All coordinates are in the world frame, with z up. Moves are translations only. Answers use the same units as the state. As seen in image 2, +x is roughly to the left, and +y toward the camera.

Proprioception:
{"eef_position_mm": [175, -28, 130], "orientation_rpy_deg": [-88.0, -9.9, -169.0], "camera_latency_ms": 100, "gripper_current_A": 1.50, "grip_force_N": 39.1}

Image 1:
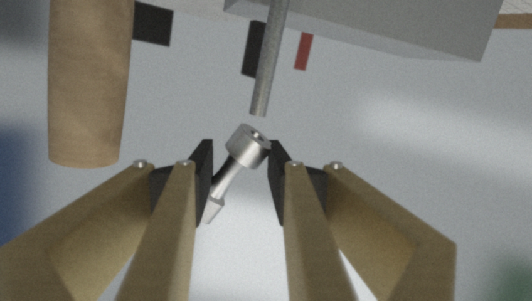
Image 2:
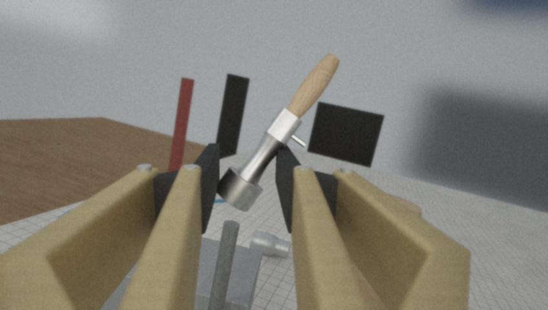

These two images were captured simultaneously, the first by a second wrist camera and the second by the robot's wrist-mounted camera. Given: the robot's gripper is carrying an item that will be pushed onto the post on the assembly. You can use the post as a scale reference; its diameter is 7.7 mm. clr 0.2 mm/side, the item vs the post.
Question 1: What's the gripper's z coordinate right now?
130
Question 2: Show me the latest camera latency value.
100 ms
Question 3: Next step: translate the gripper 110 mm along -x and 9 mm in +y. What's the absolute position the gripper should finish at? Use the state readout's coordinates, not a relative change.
[65, -19, 130]
